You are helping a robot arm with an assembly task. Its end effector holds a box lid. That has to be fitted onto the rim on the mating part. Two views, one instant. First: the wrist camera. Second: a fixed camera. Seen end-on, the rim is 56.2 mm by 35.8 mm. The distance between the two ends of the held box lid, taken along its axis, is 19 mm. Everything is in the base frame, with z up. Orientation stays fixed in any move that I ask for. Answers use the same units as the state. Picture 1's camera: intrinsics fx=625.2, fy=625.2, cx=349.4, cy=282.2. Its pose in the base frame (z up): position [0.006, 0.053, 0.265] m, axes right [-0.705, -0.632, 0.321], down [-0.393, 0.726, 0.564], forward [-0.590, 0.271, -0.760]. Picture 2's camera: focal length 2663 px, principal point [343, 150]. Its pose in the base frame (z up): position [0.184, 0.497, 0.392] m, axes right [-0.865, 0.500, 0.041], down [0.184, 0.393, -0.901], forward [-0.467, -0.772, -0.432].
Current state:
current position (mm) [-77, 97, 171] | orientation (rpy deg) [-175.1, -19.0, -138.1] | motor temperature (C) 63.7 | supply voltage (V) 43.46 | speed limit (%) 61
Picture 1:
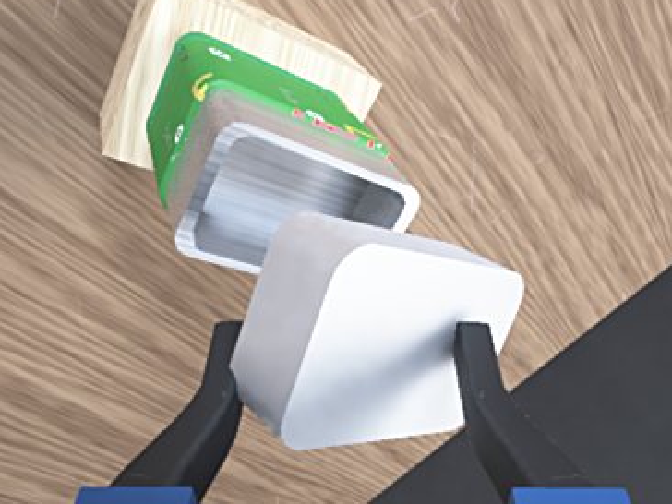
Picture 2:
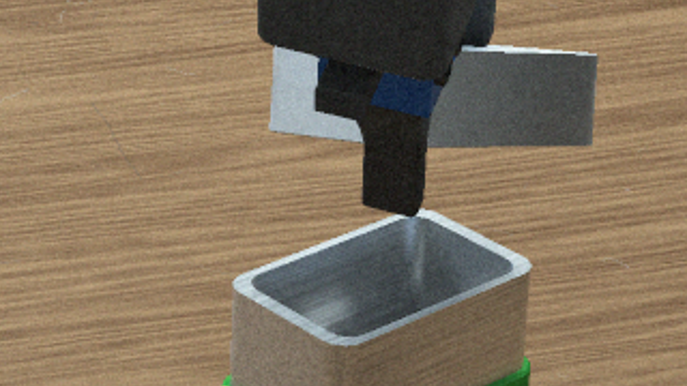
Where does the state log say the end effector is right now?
[-77, 97, 171]
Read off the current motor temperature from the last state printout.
63.7 C
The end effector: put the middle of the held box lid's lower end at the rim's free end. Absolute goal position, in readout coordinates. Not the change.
[-69, 94, 141]
